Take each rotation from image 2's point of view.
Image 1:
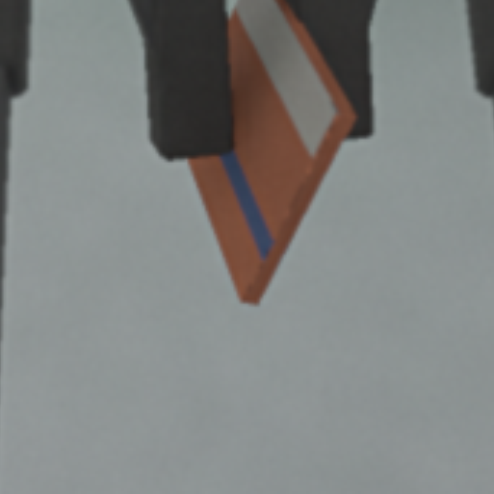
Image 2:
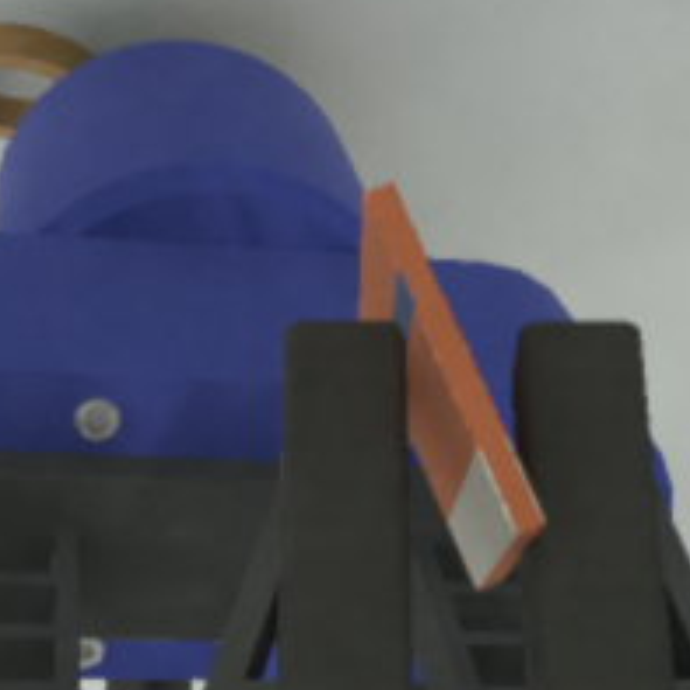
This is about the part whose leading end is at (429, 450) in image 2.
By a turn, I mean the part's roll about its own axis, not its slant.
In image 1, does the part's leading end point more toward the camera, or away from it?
Toward
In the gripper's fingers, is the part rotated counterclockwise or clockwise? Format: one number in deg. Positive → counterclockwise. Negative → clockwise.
23
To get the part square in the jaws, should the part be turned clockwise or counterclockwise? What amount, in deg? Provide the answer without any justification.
23° clockwise
